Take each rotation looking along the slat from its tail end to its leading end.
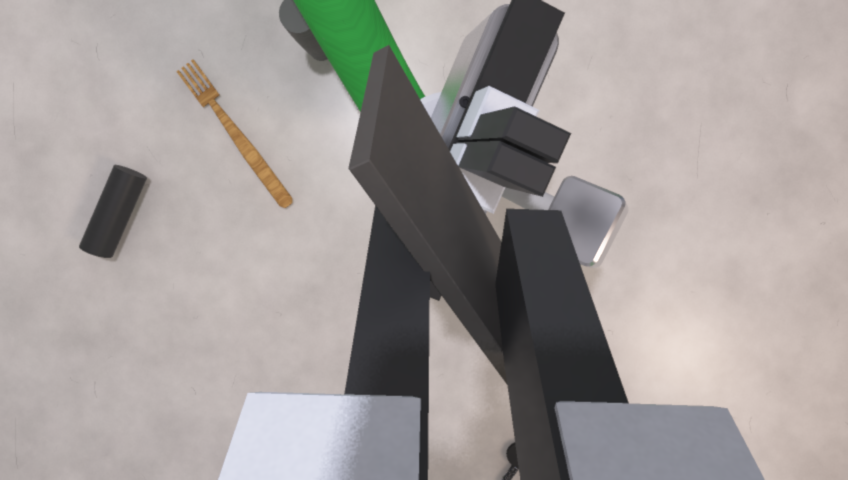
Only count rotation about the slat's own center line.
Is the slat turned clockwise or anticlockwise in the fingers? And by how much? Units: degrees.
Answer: Anticlockwise, 29.3 degrees
